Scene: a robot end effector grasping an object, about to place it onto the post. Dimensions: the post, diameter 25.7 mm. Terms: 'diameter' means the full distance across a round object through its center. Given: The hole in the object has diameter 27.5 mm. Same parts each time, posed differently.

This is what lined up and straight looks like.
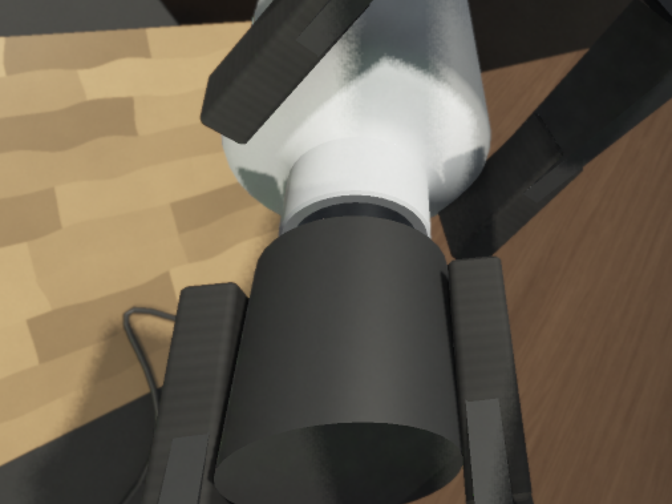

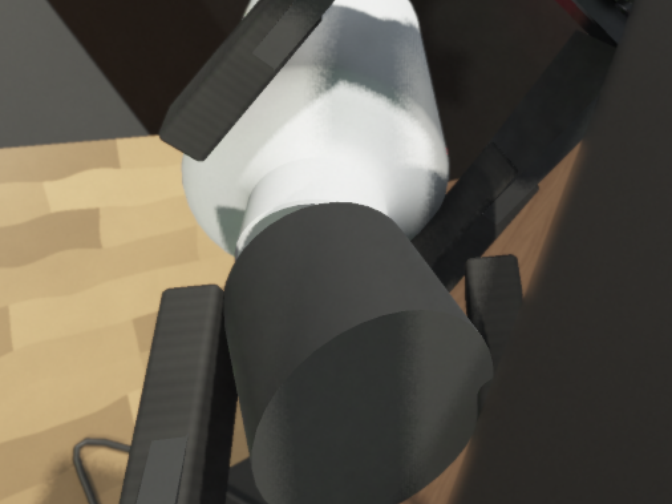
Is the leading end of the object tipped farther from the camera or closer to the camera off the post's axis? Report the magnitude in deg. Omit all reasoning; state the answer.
farther, 12°
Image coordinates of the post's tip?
(313, 261)
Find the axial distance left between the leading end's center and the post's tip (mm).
6 mm

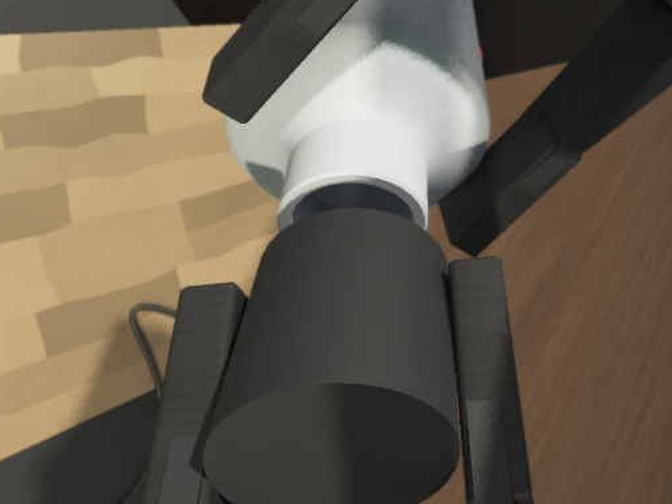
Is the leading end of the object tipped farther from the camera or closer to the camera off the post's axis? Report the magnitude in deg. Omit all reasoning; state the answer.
farther, 8°
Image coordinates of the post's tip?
(353, 224)
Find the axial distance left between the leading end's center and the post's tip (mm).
10 mm

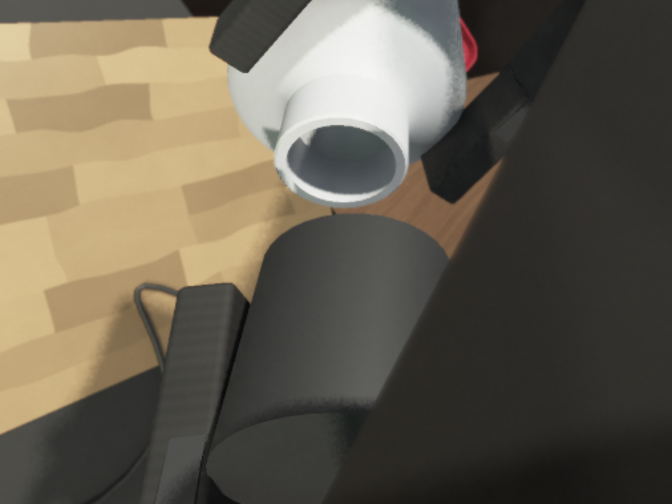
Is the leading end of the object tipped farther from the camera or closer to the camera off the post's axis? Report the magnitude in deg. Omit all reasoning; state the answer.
farther, 1°
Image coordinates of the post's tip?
(342, 165)
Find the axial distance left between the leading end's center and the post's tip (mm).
26 mm
